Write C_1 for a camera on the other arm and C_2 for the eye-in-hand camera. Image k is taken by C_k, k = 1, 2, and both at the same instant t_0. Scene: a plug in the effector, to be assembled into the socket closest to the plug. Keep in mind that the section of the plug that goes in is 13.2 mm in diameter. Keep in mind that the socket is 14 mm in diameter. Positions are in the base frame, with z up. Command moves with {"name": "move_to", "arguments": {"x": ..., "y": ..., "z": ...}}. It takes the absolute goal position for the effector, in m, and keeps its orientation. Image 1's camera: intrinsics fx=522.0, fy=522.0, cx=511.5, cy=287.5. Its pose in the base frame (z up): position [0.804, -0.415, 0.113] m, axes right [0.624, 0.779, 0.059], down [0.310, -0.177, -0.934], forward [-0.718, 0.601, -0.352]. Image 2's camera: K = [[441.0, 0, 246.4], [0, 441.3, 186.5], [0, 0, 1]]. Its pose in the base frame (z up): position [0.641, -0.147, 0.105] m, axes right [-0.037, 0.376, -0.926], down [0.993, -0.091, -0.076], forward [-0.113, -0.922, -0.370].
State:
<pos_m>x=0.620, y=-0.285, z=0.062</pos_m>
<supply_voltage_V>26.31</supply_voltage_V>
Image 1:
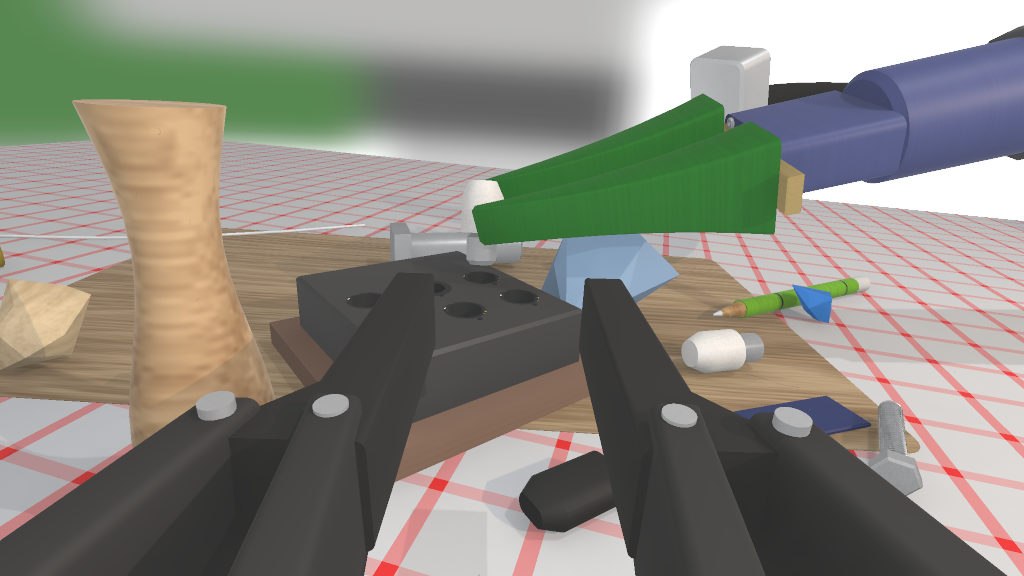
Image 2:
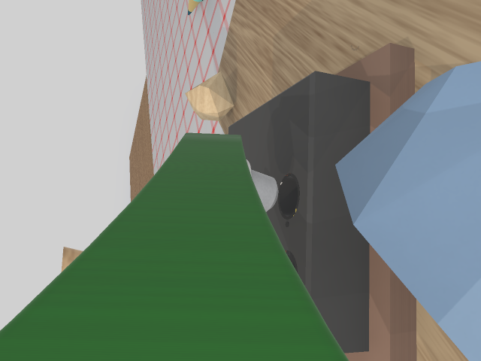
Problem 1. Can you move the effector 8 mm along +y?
{"name": "move_to", "arguments": {"x": 0.620, "y": -0.277, "z": 0.062}}
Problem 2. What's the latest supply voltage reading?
26.31 V
